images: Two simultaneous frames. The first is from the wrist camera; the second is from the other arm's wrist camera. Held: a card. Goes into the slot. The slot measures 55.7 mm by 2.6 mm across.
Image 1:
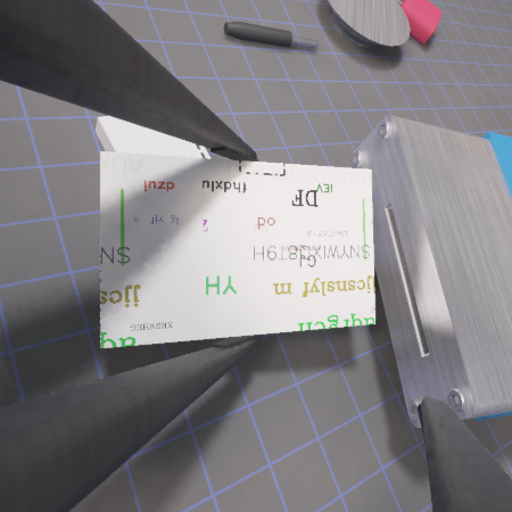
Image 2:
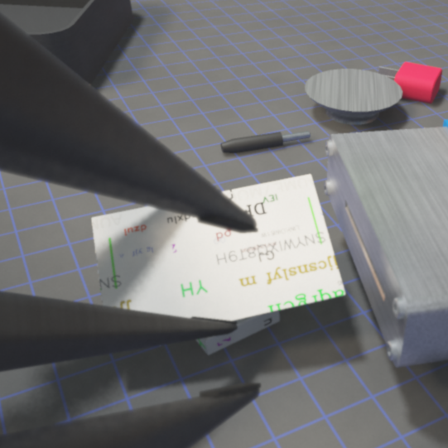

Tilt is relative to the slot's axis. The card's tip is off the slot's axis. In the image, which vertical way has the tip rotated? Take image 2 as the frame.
Up
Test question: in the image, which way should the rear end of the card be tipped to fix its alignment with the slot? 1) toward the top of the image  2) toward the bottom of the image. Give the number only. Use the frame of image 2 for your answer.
1
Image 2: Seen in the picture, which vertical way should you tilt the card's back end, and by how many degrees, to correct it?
Up, 6°
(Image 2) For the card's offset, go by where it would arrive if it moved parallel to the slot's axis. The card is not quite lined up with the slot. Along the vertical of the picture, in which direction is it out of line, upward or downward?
Upward
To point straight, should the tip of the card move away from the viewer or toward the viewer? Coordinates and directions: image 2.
away
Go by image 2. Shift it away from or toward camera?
Toward
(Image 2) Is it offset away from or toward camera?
Away
